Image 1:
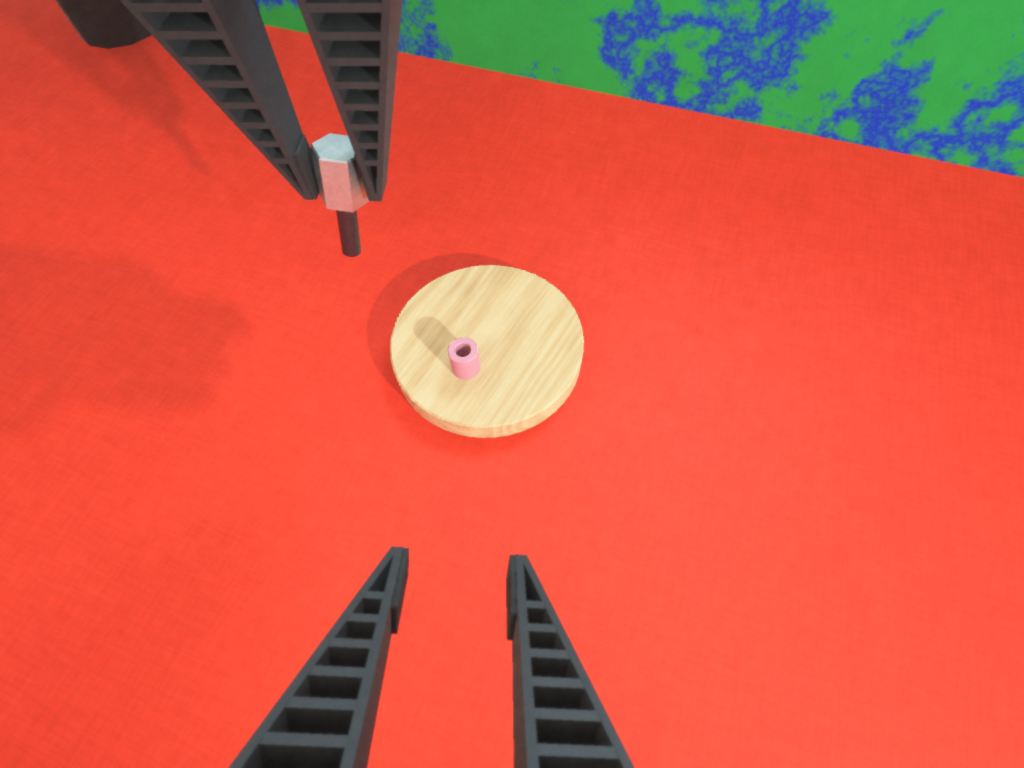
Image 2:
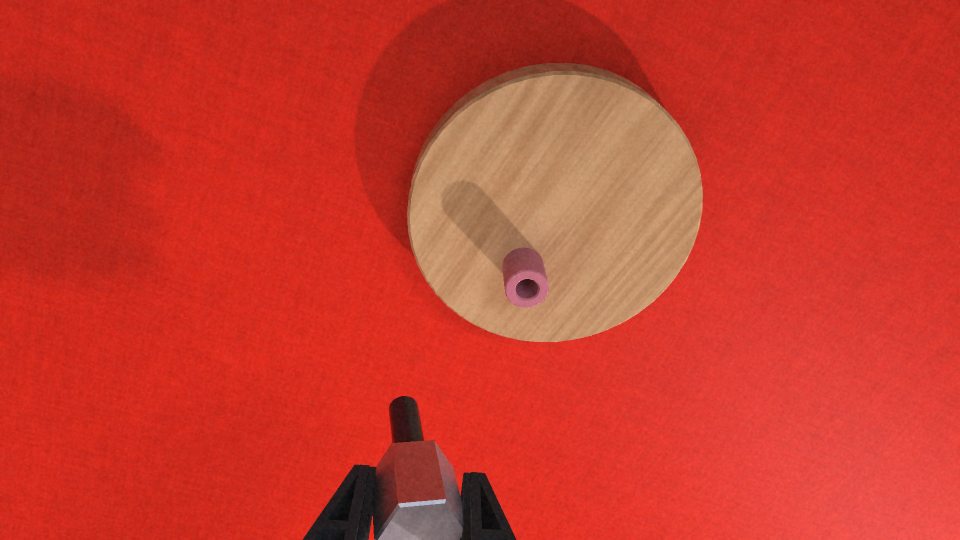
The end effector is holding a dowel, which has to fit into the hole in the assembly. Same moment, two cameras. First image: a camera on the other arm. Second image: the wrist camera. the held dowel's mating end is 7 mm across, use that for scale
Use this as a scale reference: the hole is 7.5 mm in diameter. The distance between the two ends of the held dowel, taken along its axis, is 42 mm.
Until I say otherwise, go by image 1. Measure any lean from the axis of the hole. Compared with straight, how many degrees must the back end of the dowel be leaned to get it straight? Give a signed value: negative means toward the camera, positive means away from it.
-4°
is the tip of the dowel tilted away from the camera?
no
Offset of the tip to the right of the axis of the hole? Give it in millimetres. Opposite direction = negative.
-32.8
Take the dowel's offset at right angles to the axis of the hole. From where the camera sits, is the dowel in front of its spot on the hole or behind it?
behind
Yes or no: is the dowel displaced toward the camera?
No
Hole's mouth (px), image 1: [462, 349]
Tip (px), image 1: [351, 252]
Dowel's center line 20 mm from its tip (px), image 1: [346, 207]
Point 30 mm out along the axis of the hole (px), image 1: [455, 311]
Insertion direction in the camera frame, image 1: [0.03, 0.48, 0.88]
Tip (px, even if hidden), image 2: [403, 406]
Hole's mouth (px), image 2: [527, 289]
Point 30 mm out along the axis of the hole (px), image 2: [536, 342]
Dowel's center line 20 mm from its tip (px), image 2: [410, 458]
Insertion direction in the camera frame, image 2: [-0.03, -0.48, 0.87]
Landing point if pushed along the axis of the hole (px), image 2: [417, 278]
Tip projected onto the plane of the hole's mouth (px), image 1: [388, 343]
